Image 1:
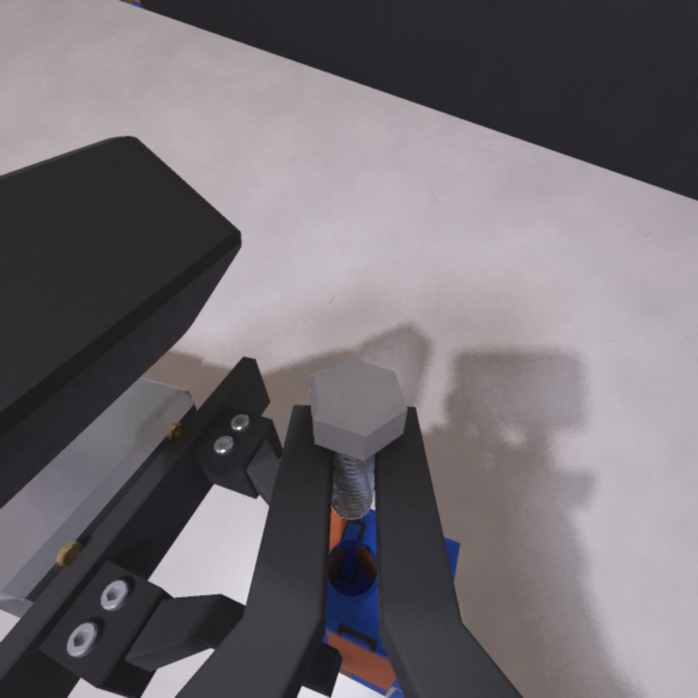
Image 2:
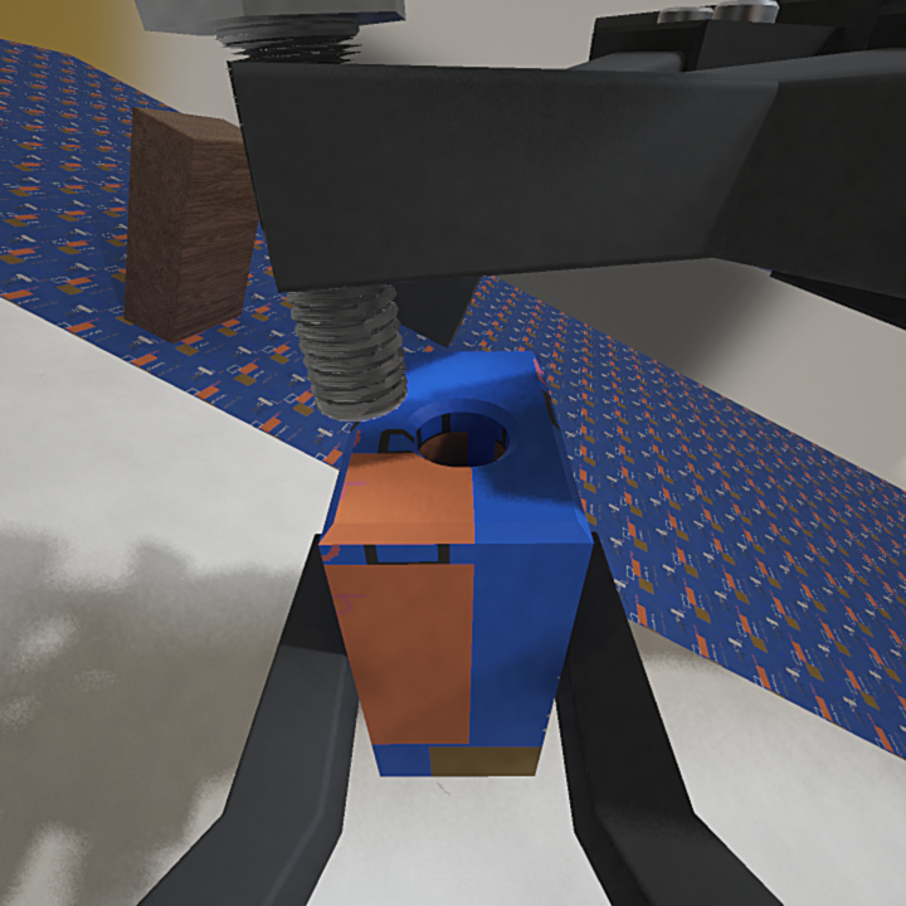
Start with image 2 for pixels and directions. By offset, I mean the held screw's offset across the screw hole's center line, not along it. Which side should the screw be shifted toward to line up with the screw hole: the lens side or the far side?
the far side
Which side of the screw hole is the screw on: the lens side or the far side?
the lens side
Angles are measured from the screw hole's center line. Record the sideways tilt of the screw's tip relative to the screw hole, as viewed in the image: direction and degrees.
Right, 2.8°
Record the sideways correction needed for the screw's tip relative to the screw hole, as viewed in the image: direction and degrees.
Left, 2.8°
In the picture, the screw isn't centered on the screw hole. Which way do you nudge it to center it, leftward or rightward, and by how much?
Rightward, 8.8 mm
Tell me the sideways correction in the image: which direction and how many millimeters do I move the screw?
Right, 8.8 mm
